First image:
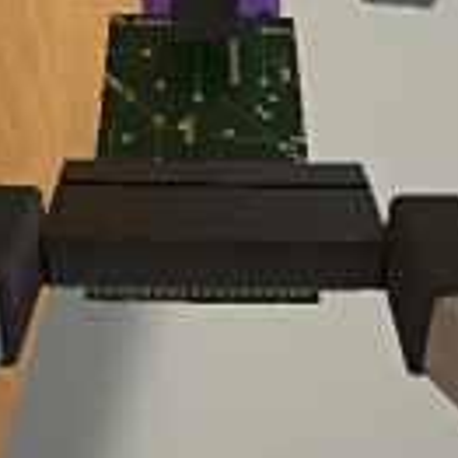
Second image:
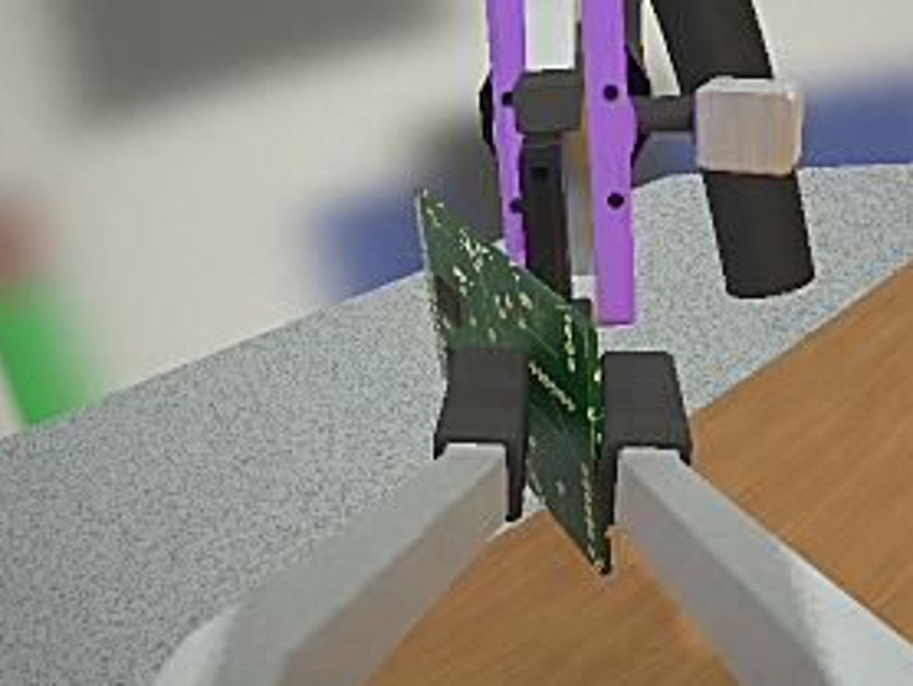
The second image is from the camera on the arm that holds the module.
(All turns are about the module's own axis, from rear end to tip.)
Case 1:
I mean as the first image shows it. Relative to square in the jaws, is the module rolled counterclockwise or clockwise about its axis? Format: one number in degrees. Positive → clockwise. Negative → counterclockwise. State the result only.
+7

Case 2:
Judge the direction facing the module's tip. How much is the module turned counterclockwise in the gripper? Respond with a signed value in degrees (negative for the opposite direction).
-7

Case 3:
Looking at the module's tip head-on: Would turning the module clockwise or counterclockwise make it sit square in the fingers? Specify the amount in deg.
7° counterclockwise

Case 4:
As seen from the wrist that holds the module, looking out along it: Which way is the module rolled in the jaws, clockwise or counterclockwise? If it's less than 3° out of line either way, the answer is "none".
Counterclockwise
